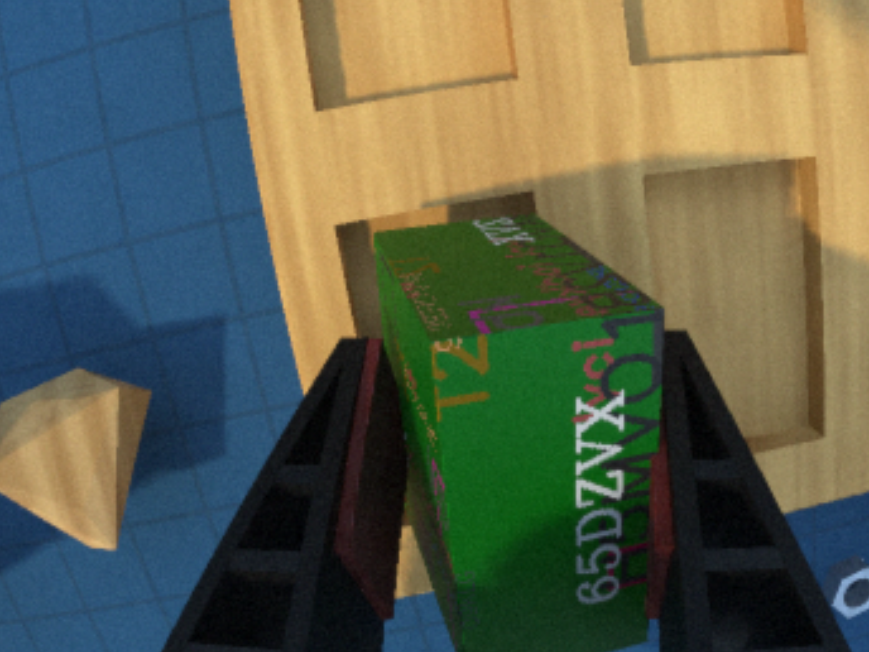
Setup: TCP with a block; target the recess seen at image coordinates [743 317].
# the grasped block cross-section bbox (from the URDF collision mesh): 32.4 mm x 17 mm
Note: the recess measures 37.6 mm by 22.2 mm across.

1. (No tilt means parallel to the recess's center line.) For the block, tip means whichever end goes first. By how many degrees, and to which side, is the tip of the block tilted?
9° to the left
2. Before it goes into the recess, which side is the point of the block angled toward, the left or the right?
It's angled toward the left.
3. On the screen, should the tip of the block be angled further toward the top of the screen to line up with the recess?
No
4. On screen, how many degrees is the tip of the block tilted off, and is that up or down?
6°, up
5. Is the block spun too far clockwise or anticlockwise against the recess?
clockwise
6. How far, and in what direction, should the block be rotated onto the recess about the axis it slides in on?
5 degrees counterclockwise
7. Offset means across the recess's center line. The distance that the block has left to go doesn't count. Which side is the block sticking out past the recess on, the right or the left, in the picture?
left
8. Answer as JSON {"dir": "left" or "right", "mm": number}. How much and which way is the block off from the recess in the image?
{"dir": "left", "mm": 34.4}
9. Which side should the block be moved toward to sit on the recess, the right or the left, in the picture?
right
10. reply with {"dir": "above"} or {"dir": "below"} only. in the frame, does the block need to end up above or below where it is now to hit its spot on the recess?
{"dir": "above"}
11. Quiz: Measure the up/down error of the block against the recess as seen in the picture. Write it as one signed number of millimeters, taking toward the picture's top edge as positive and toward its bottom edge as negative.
-2.7 mm
